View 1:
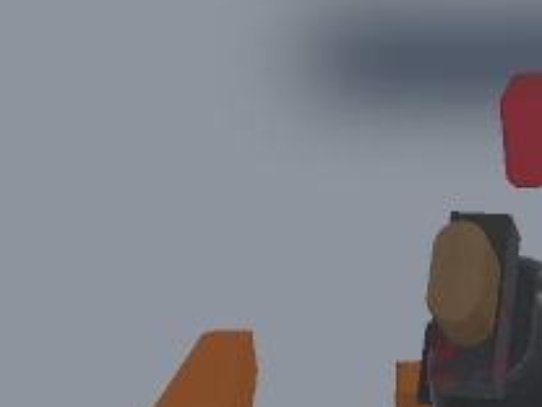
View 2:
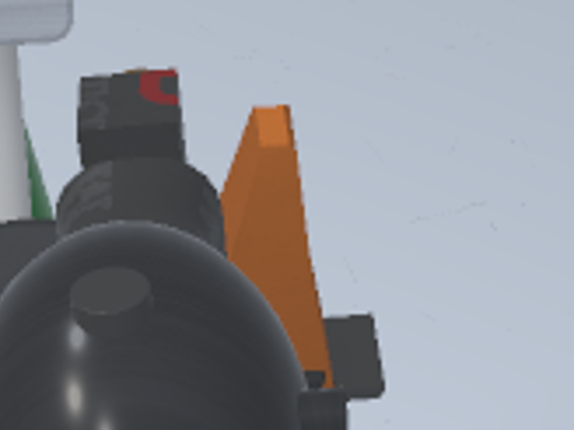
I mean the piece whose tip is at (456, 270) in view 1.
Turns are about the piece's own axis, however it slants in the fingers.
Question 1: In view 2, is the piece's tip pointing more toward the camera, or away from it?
Away
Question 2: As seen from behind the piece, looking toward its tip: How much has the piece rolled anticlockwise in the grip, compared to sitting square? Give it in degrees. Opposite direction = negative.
6
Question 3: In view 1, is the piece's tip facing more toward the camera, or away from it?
Toward
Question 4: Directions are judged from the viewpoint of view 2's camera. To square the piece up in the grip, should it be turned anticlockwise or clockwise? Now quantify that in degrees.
6° clockwise
